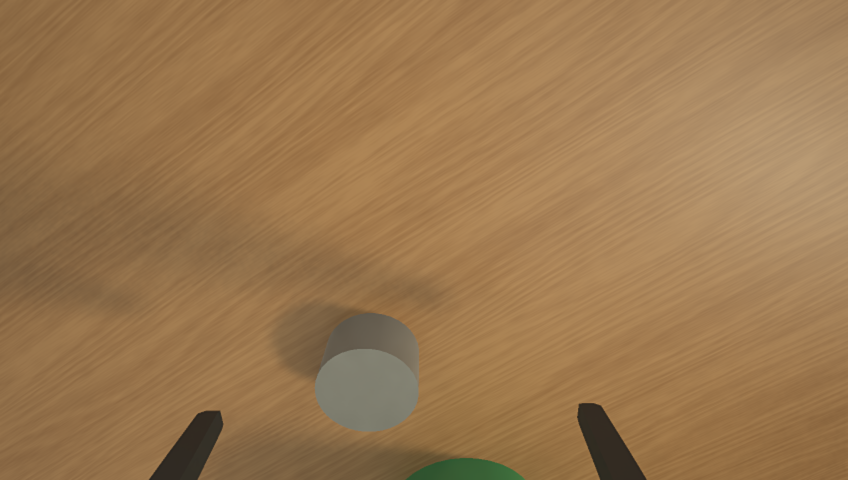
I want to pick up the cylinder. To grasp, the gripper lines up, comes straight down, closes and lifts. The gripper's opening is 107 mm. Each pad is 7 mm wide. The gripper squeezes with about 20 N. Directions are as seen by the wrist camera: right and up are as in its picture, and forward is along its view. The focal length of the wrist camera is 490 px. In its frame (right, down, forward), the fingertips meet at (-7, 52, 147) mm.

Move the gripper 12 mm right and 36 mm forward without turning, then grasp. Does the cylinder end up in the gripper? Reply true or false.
true
